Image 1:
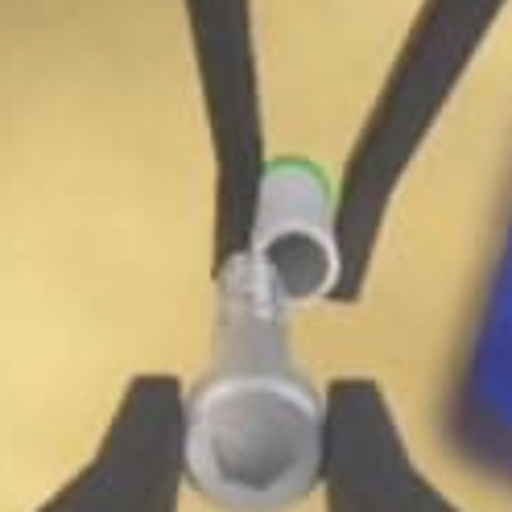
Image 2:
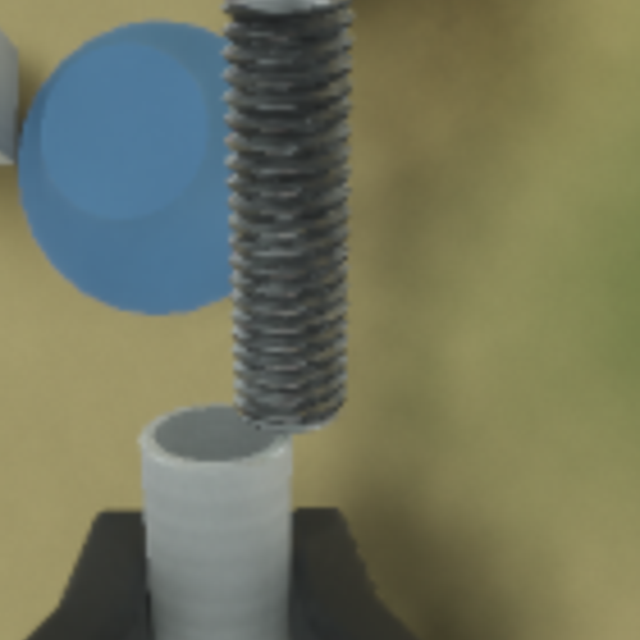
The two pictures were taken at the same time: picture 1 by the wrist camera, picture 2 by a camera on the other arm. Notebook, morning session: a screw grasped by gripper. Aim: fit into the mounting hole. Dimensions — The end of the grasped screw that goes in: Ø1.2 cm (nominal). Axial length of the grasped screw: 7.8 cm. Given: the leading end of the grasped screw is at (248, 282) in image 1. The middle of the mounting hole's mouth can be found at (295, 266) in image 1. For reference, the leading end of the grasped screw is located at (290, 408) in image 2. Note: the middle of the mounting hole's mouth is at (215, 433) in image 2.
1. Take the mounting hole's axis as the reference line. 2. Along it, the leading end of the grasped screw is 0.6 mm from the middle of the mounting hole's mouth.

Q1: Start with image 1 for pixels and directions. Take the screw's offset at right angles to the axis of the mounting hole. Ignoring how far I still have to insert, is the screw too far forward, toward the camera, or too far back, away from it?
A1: It's too far back.
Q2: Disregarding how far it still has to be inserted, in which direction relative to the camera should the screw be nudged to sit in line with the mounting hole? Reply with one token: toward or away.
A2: toward
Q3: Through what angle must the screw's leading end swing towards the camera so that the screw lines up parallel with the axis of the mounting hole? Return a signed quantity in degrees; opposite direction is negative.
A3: 3
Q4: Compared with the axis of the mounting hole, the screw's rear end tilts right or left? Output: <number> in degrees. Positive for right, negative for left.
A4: 1
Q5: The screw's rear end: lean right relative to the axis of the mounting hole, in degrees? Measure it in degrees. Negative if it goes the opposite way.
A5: 1
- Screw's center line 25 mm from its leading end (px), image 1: (249, 323)
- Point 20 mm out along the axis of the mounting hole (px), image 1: (297, 301)
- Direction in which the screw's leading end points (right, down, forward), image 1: [-0.01, -0.37, 0.93]
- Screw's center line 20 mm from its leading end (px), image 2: (289, 222)
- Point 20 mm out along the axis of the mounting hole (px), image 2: (210, 240)
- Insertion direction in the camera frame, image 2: [0.02, 0.84, 0.54]
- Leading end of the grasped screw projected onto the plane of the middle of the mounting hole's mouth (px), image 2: (290, 414)
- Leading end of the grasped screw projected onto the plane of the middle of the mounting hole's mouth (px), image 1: (248, 281)
